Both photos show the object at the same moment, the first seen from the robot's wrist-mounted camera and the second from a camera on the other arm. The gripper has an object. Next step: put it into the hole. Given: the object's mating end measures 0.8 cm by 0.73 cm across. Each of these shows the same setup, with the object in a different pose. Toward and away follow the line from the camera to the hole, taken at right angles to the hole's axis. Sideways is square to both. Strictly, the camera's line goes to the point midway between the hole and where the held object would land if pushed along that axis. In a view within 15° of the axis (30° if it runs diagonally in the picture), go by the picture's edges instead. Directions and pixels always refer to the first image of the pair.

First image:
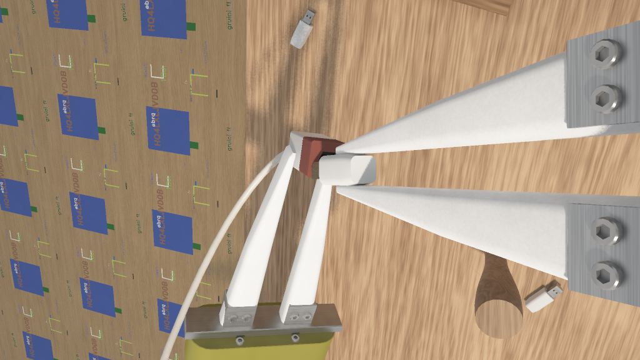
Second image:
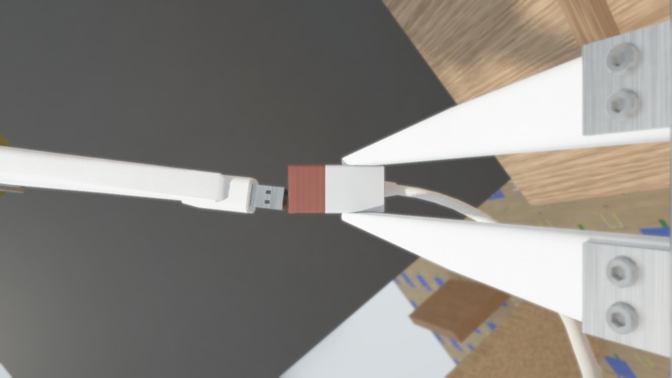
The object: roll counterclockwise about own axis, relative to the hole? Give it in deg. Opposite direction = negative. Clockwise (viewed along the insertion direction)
4
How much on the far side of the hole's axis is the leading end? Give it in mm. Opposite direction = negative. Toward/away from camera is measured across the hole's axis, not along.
-2
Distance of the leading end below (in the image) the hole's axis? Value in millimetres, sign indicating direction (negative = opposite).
6
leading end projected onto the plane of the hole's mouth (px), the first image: (318, 169)

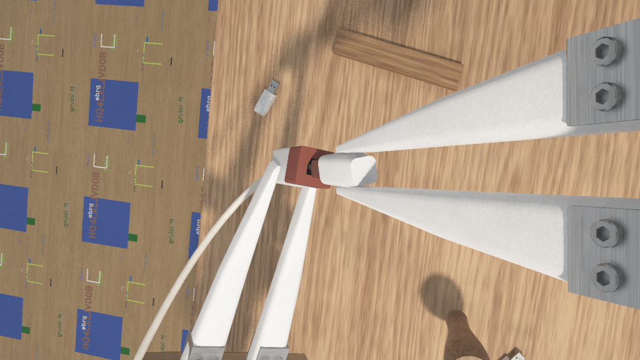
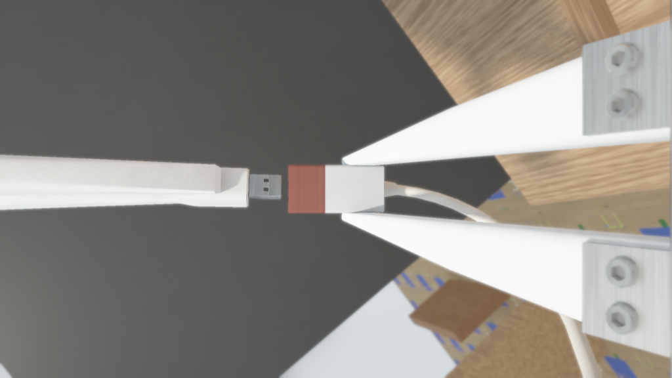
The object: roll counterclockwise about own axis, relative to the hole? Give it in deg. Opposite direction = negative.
20
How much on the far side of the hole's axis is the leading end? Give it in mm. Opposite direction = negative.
0
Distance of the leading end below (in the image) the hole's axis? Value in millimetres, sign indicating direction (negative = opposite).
0
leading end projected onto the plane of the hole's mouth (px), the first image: (316, 167)

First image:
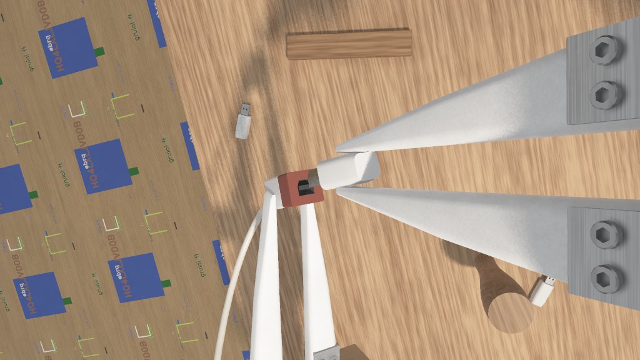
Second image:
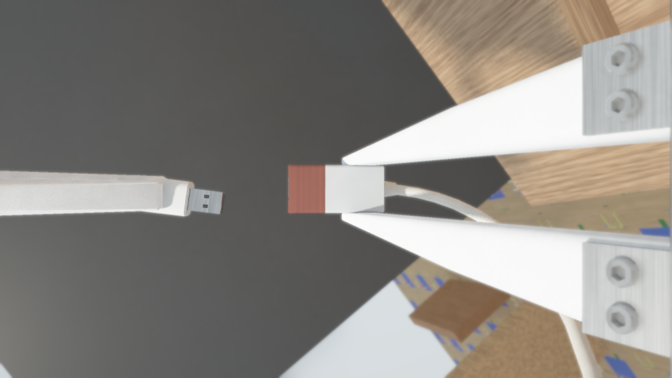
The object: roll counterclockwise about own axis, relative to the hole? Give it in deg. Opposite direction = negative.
1
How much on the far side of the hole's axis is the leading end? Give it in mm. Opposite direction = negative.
-5
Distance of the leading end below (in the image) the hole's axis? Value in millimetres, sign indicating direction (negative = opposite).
-3
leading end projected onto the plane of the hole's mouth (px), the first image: (294, 183)
